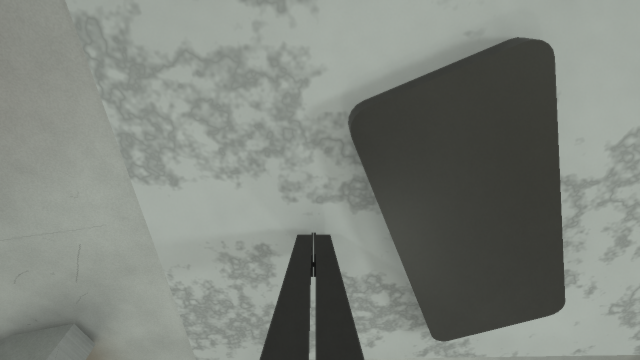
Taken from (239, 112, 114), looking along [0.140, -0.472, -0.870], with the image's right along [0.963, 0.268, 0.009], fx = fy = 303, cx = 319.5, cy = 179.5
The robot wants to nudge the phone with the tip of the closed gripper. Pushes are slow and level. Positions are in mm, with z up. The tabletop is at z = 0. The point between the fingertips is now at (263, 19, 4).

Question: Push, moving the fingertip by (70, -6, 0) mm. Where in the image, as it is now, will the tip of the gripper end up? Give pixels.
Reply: (442, 280)

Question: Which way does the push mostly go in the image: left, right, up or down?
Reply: right

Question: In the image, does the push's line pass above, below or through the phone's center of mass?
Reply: Below it

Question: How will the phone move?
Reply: It slides, and turns counterclockwise by about 20° (seen from above).

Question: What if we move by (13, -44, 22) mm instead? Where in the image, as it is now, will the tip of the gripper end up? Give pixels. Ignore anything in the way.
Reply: (314, 347)
